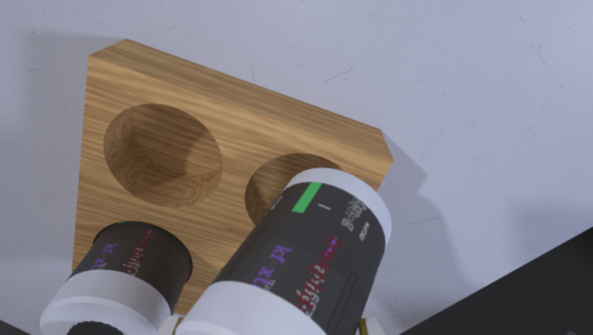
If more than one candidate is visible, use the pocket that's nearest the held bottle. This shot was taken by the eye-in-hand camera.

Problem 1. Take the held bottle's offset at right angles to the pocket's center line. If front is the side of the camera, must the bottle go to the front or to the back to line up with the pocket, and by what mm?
To the back, 2 mm.

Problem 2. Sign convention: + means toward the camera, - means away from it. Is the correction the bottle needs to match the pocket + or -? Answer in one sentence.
The correction is -.

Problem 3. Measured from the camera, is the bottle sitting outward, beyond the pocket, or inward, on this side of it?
Inward

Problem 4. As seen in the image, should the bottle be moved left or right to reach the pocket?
Left

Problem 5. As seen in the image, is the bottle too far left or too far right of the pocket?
Too far right

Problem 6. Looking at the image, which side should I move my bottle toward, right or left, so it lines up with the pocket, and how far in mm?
Left, 19 mm

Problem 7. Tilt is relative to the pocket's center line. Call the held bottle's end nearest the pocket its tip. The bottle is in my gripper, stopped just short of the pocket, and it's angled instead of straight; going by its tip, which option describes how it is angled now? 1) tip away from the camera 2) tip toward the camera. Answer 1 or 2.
2

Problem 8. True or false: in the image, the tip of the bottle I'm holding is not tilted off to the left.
True

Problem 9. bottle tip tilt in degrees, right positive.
24.1

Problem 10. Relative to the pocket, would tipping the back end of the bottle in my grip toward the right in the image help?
Yes
